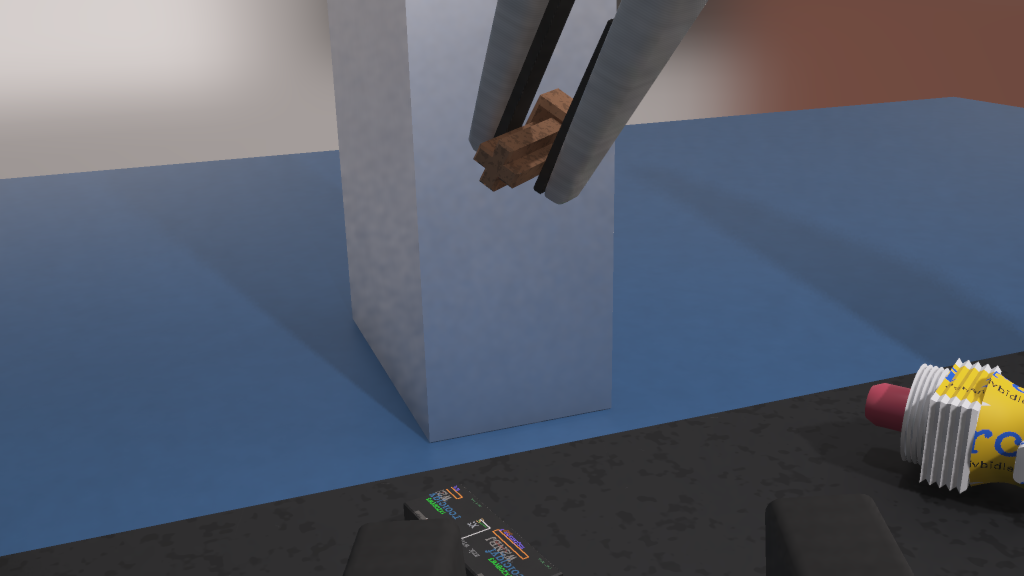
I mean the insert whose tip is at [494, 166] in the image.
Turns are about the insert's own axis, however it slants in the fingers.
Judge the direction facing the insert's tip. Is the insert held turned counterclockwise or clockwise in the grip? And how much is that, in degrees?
4° clockwise

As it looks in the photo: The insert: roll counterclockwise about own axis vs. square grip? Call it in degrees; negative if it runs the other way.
-4

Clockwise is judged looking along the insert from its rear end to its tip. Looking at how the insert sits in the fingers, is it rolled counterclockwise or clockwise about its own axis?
Counterclockwise

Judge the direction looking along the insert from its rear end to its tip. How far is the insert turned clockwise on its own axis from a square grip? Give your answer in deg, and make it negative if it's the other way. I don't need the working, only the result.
-4
